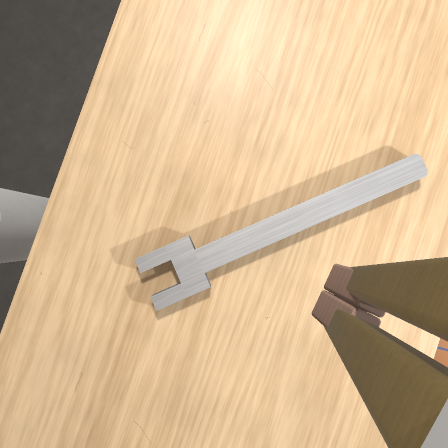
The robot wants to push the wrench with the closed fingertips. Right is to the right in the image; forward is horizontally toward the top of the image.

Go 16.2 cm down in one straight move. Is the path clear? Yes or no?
Yes
